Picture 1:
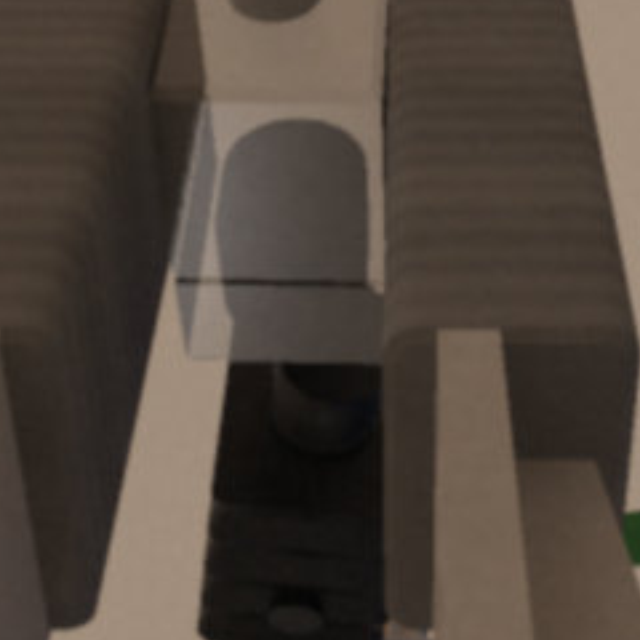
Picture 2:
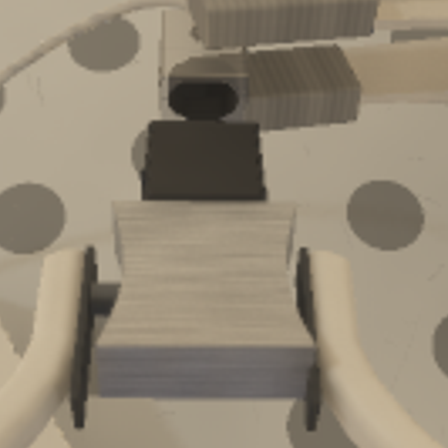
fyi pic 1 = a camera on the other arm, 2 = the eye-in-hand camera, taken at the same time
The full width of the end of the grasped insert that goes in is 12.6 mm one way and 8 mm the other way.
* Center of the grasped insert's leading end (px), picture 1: [334, 335]
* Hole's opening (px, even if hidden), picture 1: [297, 263]
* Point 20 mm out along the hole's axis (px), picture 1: [311, 431]
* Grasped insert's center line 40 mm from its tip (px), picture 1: [285, 610]
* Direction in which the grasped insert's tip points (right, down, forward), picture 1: [0.14, -0.70, -0.70]
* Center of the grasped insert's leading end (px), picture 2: [203, 134]
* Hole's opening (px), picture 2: [203, 100]
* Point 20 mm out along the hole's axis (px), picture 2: [203, 168]
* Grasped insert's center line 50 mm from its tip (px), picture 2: [204, 310]
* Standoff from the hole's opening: 8 mm
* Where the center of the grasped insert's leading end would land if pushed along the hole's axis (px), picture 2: [203, 108]
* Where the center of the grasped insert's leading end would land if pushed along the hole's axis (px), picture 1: [330, 263]
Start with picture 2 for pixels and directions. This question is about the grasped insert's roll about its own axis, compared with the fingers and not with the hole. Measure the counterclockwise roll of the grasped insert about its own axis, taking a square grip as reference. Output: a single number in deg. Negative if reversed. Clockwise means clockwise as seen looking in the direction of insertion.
0
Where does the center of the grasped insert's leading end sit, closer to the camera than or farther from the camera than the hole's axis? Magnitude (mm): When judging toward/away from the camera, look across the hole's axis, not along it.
Farther, 2 mm
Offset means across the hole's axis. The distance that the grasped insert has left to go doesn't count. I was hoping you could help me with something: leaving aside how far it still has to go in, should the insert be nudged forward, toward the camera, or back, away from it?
forward
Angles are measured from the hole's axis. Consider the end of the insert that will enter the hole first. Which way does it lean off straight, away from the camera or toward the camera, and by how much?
Away from the camera, 9°
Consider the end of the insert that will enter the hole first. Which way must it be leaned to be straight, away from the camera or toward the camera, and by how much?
Toward the camera, 9°
